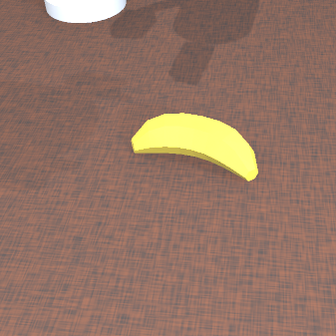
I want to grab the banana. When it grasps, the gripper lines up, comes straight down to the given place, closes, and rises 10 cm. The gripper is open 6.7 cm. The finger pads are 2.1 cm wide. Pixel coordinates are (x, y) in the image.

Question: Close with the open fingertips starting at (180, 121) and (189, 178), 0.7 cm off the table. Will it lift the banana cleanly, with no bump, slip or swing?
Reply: Yes.
